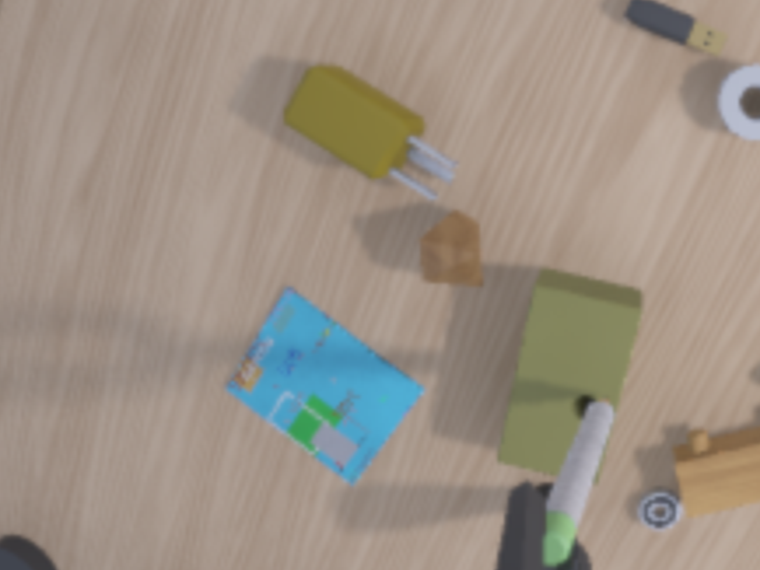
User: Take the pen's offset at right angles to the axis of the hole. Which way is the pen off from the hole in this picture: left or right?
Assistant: right

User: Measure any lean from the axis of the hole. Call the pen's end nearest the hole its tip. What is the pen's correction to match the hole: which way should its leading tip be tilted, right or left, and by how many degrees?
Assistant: Left, 5 degrees

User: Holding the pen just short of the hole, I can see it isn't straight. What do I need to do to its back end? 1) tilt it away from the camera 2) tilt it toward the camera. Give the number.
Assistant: 1

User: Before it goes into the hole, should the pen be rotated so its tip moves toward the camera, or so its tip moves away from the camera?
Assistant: It should be rotated so its tip moves toward the camera.

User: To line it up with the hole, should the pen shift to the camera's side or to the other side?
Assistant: the other side

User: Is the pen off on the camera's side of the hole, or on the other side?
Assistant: the camera's side

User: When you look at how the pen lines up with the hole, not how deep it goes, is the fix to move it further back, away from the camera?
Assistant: Yes
